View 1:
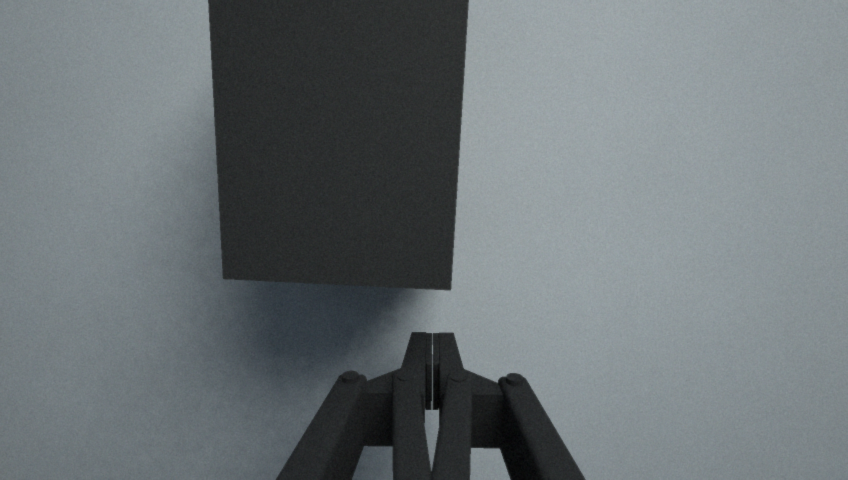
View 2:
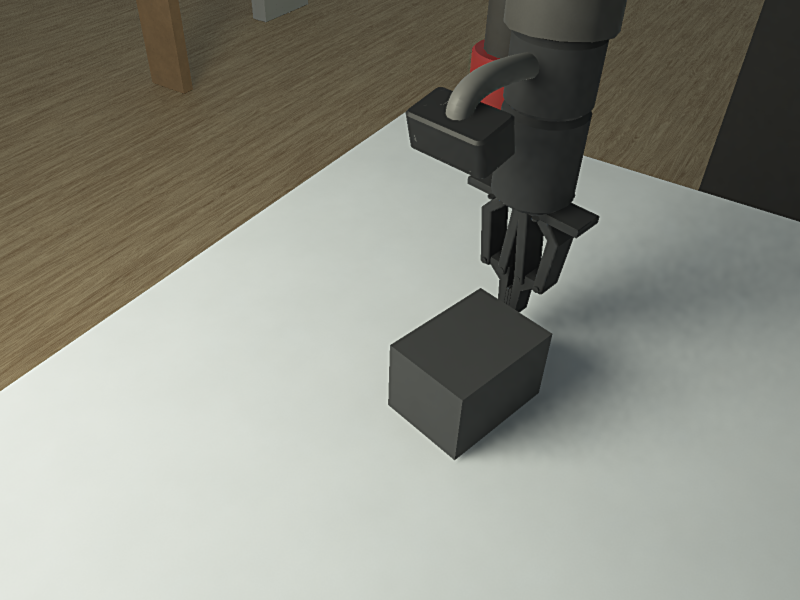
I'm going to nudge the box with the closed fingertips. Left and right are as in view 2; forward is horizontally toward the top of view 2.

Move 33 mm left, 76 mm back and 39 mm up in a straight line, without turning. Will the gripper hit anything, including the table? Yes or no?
Yes
